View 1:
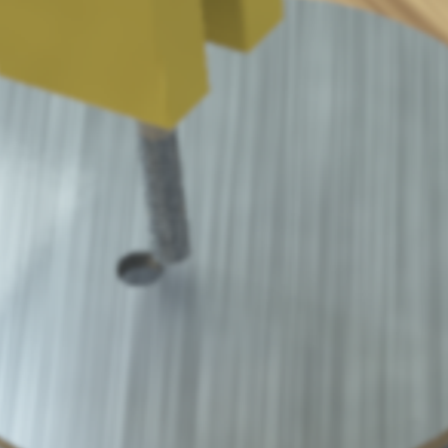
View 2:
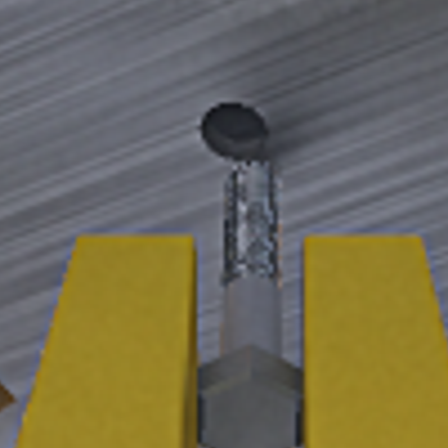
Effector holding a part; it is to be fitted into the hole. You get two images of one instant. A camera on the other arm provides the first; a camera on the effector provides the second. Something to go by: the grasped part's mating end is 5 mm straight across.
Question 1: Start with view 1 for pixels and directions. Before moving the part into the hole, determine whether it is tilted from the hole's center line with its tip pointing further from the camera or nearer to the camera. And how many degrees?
nearer, 10°
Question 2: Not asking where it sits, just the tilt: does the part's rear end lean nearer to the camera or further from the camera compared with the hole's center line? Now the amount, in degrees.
further, 10°
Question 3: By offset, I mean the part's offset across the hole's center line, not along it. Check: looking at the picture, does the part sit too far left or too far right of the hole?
Too far right
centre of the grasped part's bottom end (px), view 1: (172, 254)
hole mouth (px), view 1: (139, 268)
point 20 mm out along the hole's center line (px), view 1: (123, 157)
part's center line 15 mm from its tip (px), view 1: (160, 156)
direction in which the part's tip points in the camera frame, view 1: [0.01, 0.68, 0.73]
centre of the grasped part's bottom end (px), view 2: (254, 185)
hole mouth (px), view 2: (234, 131)
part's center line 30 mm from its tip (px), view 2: (250, 375)
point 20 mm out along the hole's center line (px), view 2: (195, 265)
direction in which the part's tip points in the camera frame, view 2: [0.00, -0.50, 0.87]
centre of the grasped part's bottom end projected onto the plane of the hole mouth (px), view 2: (258, 168)
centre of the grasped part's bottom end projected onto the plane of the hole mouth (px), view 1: (173, 268)
